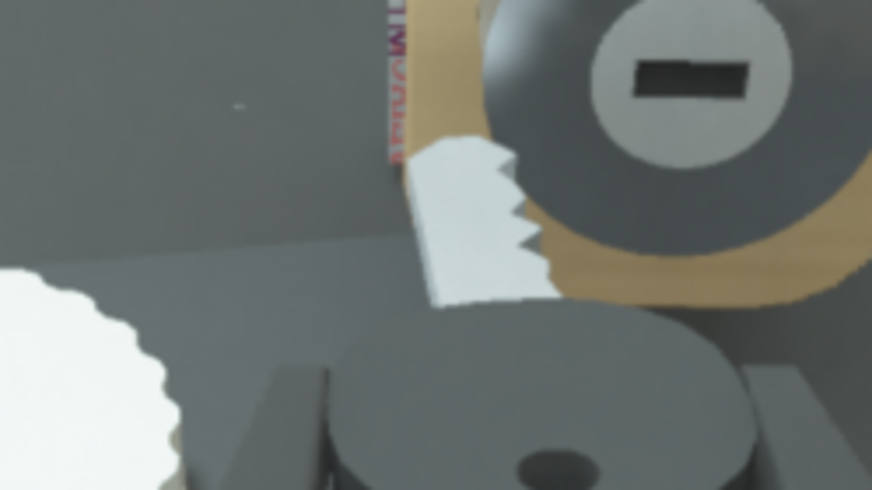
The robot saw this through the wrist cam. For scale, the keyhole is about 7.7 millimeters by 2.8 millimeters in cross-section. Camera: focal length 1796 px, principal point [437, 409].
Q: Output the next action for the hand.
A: Tilt the gripped key's rear end 7 degrees to the left and 3 degrees further from the camera, pivoting on its tip. Shift the gripped key 16 mm to the right. Then push it straight in.

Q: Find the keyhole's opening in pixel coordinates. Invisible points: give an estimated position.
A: [690, 79]

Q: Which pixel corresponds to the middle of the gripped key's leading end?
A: [460, 155]

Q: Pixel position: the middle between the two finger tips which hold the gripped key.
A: [533, 393]

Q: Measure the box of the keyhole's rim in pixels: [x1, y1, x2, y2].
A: [632, 58, 750, 99]

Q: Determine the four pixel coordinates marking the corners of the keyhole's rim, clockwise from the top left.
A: [635, 58], [750, 61], [745, 99], [632, 97]

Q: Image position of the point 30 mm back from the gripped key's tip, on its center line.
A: [527, 395]

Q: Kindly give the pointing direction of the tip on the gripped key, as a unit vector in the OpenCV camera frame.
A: [-0.11, -0.54, 0.84]

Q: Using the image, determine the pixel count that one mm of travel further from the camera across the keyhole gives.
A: 13.4

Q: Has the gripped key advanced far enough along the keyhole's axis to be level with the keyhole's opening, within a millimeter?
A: no

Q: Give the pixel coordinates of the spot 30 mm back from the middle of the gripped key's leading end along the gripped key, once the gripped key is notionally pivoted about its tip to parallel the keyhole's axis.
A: [466, 429]

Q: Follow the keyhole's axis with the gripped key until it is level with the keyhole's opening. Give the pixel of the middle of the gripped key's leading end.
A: [459, 119]
